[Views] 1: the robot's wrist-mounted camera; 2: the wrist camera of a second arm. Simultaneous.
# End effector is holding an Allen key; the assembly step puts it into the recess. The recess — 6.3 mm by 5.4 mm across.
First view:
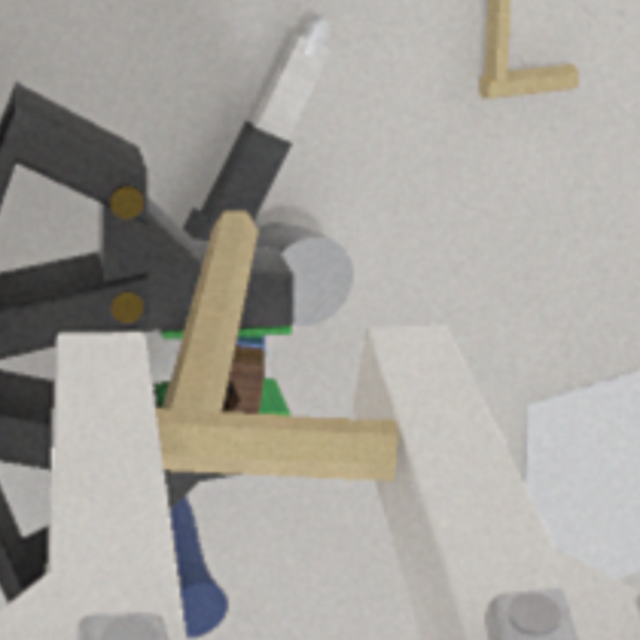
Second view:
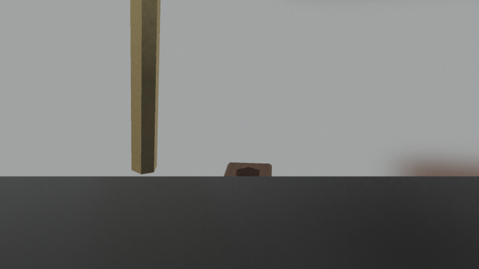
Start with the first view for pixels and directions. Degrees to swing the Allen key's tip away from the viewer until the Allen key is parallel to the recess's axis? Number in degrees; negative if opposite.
7.5

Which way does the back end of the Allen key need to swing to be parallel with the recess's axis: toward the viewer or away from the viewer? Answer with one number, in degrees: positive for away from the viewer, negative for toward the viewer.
-7.5
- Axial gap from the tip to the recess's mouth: 0.4 mm
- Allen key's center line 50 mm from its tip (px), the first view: [194, 399]
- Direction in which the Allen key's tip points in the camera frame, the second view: [-0.11, 0.91, 0.39]

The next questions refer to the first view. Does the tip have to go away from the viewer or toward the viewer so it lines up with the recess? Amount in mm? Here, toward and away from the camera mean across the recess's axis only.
Away, 24.2 mm

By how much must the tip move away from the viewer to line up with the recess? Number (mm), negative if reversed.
24.2
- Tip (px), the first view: [235, 228]

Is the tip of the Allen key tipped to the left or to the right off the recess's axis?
Right

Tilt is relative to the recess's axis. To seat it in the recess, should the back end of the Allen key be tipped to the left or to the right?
right
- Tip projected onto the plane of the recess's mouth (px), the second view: [144, 170]
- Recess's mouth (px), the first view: [218, 398]

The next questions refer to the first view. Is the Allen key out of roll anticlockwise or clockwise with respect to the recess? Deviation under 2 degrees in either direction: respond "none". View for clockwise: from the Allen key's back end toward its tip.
Anticlockwise

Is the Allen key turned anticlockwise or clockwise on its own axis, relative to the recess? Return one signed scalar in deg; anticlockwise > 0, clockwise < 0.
5.8
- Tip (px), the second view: [144, 169]
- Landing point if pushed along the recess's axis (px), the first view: [235, 228]
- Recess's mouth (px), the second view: [247, 172]
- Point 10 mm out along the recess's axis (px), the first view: [214, 424]
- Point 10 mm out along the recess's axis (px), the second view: [247, 131]
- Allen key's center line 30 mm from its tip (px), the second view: [145, 40]

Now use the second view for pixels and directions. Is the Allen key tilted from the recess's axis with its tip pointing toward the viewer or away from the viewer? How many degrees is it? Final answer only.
Away, 3.9 degrees

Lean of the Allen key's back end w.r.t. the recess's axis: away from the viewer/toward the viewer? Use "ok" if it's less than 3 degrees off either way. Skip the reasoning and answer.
Toward

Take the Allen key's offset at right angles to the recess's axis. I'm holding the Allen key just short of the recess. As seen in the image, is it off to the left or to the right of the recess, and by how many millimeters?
To the left, 23.7 mm

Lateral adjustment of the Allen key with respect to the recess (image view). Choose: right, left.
Right
